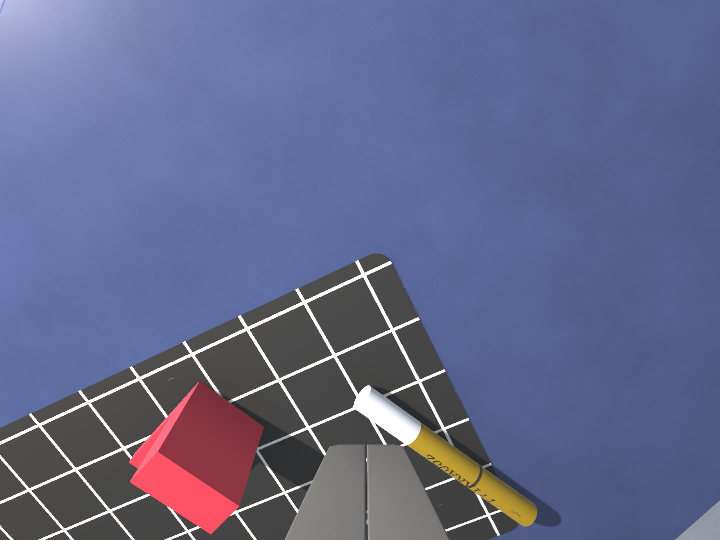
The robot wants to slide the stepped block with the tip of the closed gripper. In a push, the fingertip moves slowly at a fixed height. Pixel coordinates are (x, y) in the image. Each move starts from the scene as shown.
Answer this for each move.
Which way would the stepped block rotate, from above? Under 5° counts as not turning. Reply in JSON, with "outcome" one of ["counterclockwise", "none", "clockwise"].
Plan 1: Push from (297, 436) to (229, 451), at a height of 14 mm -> {"outcome": "clockwise"}
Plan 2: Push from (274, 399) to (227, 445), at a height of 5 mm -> {"outcome": "clockwise"}
